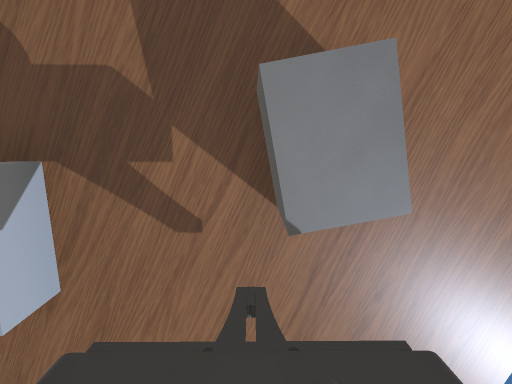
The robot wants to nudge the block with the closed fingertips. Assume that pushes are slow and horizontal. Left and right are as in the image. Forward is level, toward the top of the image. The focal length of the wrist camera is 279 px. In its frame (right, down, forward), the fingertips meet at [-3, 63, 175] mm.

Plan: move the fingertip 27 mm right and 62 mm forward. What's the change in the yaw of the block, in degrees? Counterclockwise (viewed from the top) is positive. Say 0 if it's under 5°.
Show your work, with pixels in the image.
The push goes from [251, 292] to [297, 195].
In the image, it goes mostly up.
The center of mass is at [322, 142].
The push's line passes through the center of mass.
Pushing up, through the center of mass, slides it with almost no turn.
Answer: 0
